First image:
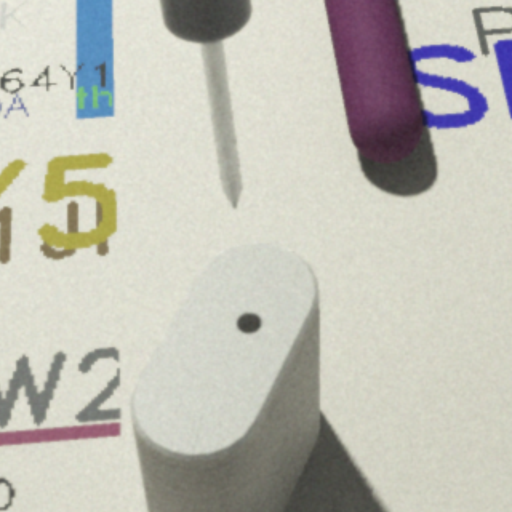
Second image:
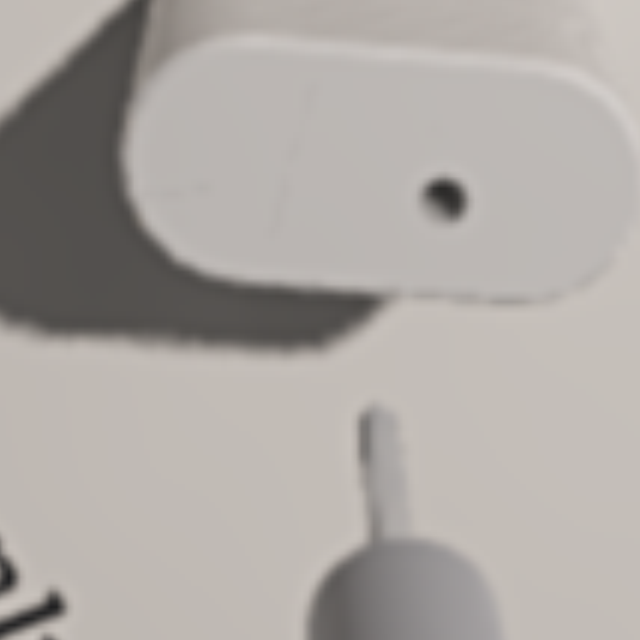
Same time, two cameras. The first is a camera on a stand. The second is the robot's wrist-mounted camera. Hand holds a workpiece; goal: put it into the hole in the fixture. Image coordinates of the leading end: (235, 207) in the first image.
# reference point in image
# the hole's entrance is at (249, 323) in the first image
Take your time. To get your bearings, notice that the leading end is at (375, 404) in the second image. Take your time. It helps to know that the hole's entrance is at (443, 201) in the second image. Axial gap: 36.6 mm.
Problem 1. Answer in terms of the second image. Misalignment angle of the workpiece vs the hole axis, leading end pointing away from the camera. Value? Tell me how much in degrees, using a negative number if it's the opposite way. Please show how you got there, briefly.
Leading end at (375, 404)
30 mm back along its center line: (398, 585)
If it were straight, that would be at (384, 615)
The difference has a component of 27.8 px closer to the camera
At about 15.5 px/mm, that's 27.8 / 15.5 = 1.8 mm
Its back end leans asin(1.8 / 30) = 3° that way, so its leading end points farther from the camera
So: 3
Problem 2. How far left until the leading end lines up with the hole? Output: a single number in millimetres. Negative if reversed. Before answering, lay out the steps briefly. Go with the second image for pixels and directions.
Leading end at (375, 404), hole at (443, 201)
Gap along the axis ≈ 36.6 mm
Pushed straight in, it lands at (366, 220)
Its miss has a component of 78.1 px left
Scale that way ≈ 12.56 px/mm
Offset = 78.1 / 12.56 = 6.2 mm
So: -6.2
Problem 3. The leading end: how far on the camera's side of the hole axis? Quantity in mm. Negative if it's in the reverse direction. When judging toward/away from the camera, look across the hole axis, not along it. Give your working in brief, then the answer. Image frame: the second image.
The second image: leading end at (375, 404), hole at (443, 201)
The first image: leading end at (235, 207), hole at (249, 323)
Let g be the gap along the axis, d the offset away from the second image's camera, and s the offset to the right in the second image
s ≈ -6.2 mm
In the second image it looks 12.8 mm out along the axis: 0.33 g + 0.94 d + 0.04 s = 12.8
In the first image it looks 15.7 mm out along the axis: 0.57 g - 0.24 d + 0.79 s = 15.7
Solving: g = 36.6 mm, d = 1.0 mm
So: -1.0
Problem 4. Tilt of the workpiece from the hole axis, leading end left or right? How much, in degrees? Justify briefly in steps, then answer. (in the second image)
Leading end at (375, 404)
30 mm back along its center line: (398, 585)
If it were straight, that would be at (384, 615)
The difference has a component of 16.3 px right
At about 17.53 px/mm, that's 16.3 / 17.53 = 0.9 mm
Its back end leans asin(0.9 / 30) = 2° that way, so its leading end points left
So: 2 degrees left
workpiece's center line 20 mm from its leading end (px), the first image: (220, 104)
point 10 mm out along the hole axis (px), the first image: (246, 285)
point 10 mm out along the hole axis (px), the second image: (449, 245)
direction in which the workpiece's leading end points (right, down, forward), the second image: [-0.07, -0.44, 0.90]
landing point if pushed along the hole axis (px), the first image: (245, 357)
